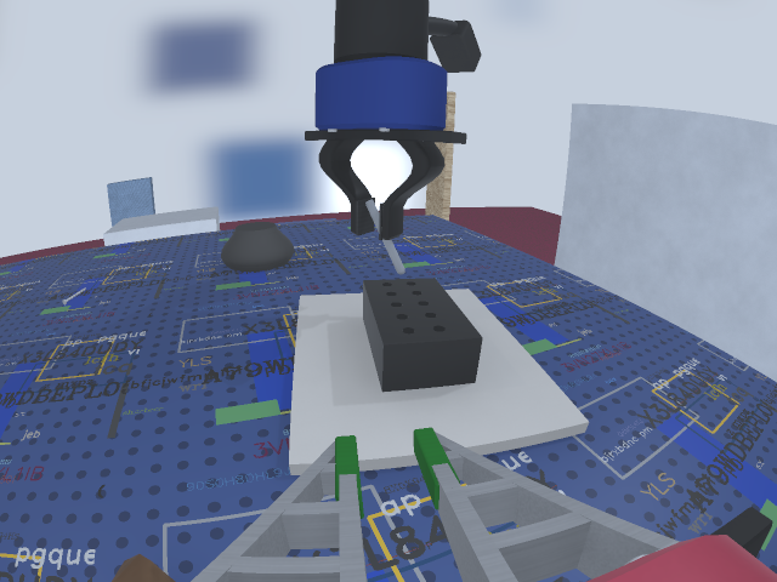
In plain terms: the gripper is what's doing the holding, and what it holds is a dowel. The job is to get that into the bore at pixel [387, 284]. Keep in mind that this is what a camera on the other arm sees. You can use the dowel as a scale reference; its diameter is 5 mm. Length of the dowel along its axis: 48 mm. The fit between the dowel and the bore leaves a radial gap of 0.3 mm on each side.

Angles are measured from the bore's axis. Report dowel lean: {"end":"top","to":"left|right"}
{"end":"top","to":"left"}
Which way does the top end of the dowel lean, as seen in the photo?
Left
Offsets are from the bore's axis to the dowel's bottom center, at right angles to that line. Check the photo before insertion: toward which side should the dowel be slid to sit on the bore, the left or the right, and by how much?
The left, 9 mm
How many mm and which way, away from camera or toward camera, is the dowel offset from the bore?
14 mm away from the camera.
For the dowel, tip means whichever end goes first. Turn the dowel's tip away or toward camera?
away
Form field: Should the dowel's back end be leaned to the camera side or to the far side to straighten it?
The back end should be leaned 19° to the camera side.
